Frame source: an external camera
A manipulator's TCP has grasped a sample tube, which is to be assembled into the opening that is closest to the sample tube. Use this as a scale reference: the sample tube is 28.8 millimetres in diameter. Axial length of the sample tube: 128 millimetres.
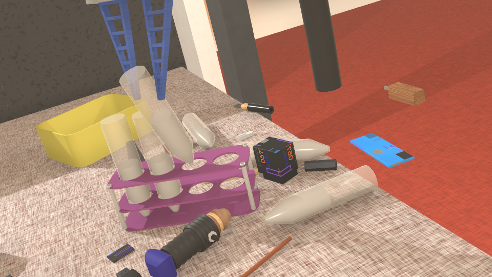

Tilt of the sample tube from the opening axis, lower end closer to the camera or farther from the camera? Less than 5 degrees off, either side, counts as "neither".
farther

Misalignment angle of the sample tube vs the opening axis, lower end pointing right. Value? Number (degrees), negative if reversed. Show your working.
Lower end at (191, 162)
50 mm back along its center line: (170, 131)
If it were straight, that would be at (179, 122)
The difference has a component of 11.1 px left
At about 0.93 px/mm, that's 11.1 / 0.93 = 11.9 mm
Its tail end leans asin(11.9 / 50) = 14° that way, so its lower end points right
=> 14
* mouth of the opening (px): (193, 163)
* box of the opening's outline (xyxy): [181, 157, 206, 170]
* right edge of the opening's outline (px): (206, 159)
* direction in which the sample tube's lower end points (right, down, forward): [0.37, 0.69, 0.62]
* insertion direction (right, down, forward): [0.21, 0.89, 0.40]
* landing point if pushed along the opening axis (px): (192, 164)
